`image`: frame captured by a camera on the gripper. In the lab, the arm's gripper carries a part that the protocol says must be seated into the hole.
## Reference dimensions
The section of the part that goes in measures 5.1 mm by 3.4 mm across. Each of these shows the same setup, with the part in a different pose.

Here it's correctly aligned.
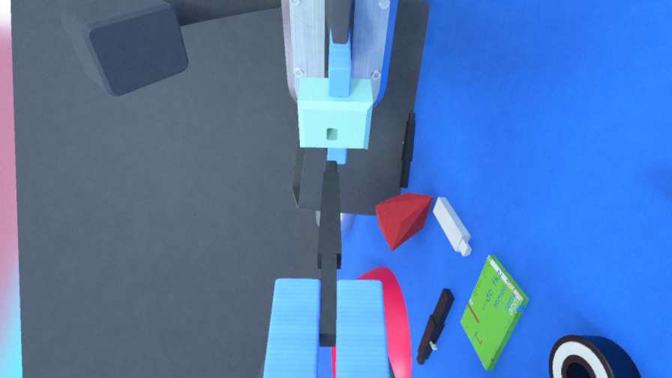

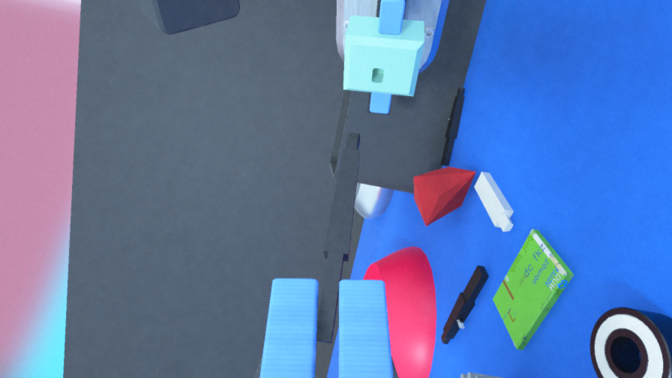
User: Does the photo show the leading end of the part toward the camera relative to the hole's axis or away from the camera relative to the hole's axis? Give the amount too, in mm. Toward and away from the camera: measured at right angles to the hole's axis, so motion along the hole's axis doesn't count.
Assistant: away, 3.1 mm
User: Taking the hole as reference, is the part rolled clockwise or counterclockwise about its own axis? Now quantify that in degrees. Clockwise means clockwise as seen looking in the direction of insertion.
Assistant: 0 degrees
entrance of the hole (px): (377, 75)
